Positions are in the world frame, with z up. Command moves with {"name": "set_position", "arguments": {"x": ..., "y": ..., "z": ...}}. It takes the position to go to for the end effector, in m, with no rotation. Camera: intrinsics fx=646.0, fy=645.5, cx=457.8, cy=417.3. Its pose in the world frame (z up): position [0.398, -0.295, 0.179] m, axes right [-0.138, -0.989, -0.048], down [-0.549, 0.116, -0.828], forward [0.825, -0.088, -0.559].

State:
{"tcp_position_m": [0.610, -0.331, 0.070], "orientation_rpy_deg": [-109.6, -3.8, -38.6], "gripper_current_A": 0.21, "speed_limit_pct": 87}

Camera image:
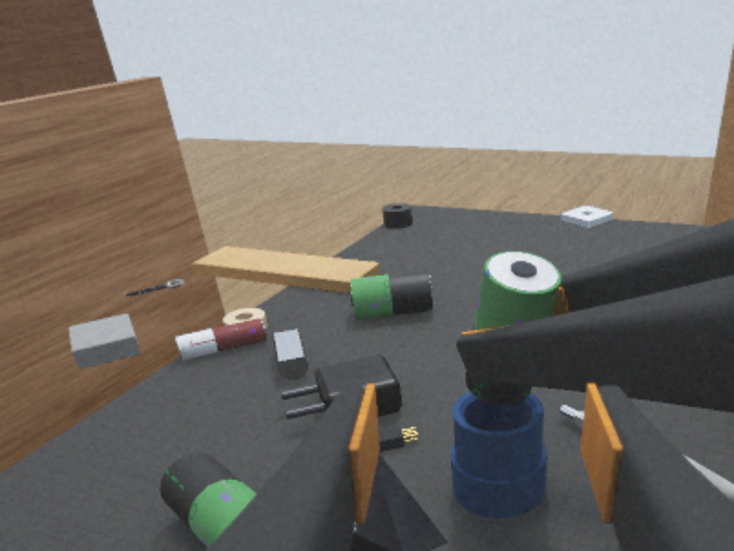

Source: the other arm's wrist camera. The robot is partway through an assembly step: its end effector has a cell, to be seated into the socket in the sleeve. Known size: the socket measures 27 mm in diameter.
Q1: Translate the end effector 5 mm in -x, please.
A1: {"name": "set_position", "arguments": {"x": 0.605, "y": -0.331, "z": 0.070}}
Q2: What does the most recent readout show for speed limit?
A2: 87%
